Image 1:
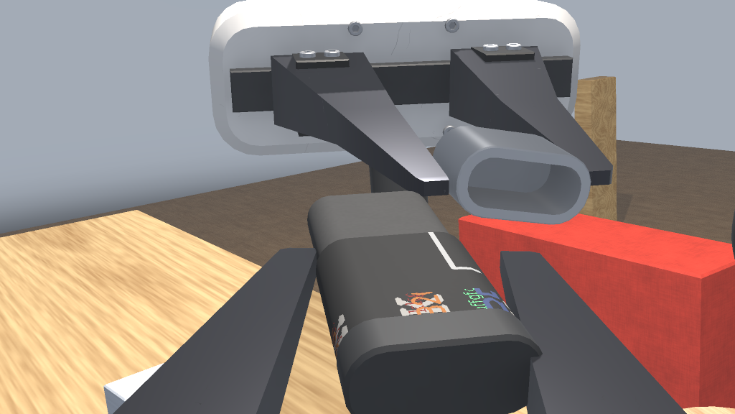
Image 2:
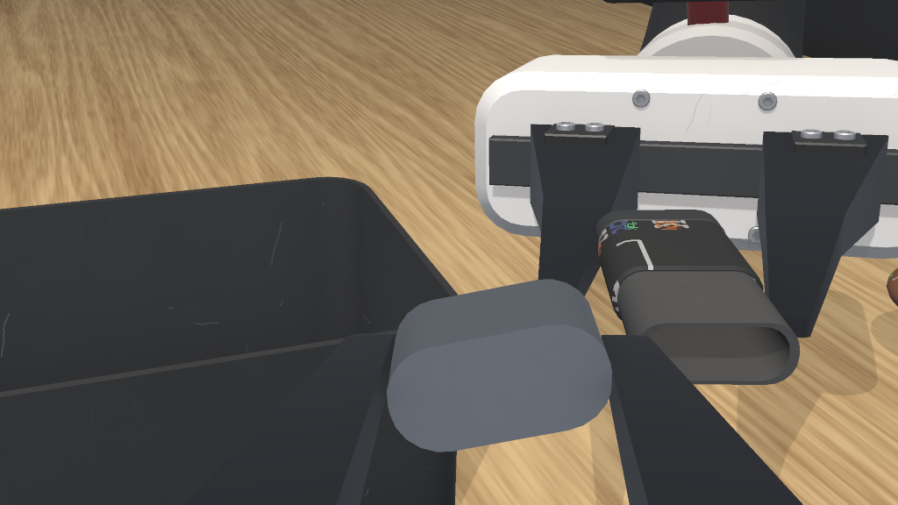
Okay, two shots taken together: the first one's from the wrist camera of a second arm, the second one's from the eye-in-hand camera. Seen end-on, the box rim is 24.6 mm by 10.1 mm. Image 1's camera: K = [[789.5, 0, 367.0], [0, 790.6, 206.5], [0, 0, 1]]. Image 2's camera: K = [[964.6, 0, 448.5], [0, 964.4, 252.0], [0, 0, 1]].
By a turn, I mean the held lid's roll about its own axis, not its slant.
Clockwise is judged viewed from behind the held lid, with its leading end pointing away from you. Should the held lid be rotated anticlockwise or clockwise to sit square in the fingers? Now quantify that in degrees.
clockwise, 10.8°
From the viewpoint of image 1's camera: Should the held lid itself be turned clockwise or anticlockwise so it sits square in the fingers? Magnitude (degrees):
anticlockwise, 10.8°
